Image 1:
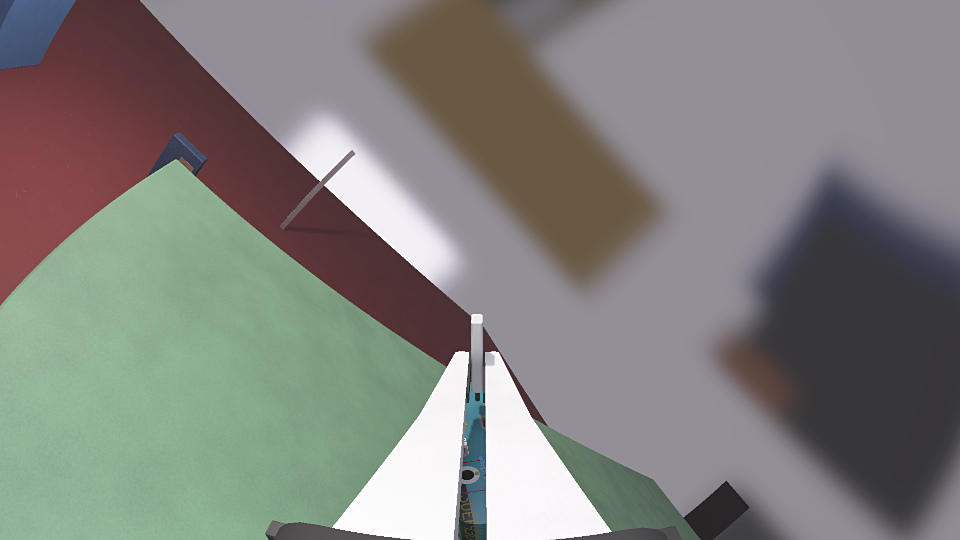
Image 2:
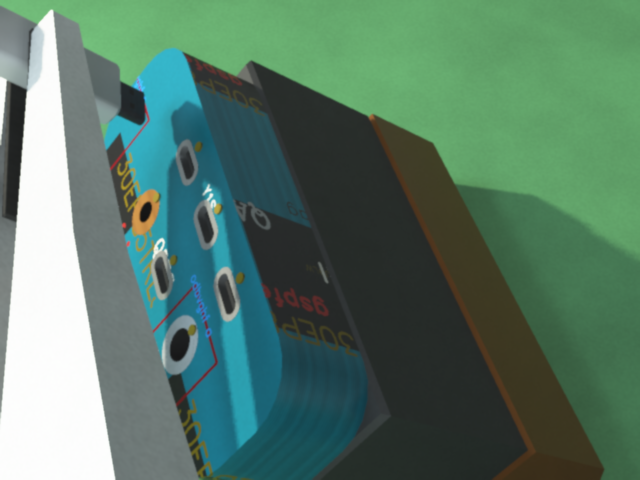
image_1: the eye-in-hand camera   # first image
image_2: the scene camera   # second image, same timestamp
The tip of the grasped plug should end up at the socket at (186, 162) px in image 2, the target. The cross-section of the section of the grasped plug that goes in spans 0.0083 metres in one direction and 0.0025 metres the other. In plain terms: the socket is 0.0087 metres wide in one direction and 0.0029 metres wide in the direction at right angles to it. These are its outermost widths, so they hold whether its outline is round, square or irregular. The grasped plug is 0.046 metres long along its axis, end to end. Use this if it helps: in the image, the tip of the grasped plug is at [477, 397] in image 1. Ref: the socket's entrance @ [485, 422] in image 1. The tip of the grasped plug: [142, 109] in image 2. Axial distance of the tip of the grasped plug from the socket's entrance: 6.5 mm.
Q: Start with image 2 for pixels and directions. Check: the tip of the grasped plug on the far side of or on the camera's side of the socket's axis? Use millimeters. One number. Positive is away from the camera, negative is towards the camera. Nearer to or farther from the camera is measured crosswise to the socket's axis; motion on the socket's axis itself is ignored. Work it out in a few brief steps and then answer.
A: Image 2: leading end at [142, 109], socket at [186, 162]
Image 1: leading end at [477, 397], socket at [485, 422]
Let g be the gap along the axis, d the offset away from image 2's camera, and s the offset downward in image 2
s ≈ -6.4 mm
In image 2 it looks 11.9 mm out along the axis: 0.86 g + 0.51 d + 0.01 s = 11.9
In image 1 it looks -3.6 mm across the axis (right is positive): -0.67 d - 0.75 s = -3.6
Solving: g = 6.5 mm, d = 12.5 mm
=> 12.5
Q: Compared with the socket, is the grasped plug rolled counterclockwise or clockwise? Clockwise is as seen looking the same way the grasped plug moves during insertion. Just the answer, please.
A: Clockwise
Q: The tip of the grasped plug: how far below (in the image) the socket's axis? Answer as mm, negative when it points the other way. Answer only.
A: -6.4
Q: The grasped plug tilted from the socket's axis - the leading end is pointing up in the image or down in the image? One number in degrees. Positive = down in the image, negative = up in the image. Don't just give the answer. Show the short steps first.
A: Leading end at [142, 109]
30 mm back along its center line: [6, 43]
If it were straight, that would be at [3, 52]
The difference has a component of 8.7 px up in the image
At about 5.54 px/mm, that's 8.7 / 5.54 = 1.6 mm
Its tail end leans asin(1.6 / 30) = 3° that way, so its leading end points down in the image
=> 3
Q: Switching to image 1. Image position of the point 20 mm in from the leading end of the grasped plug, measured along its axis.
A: [477, 365]
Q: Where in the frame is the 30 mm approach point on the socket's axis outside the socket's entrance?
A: [483, 375]
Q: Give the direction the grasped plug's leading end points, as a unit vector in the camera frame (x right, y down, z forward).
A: [0.01, 0.97, 0.25]
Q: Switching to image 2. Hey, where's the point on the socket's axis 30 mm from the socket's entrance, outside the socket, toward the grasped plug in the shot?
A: [48, 108]
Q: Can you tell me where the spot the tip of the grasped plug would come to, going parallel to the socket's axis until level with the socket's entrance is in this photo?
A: [169, 120]
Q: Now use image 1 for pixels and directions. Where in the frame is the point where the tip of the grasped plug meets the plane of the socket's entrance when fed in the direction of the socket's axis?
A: [478, 406]
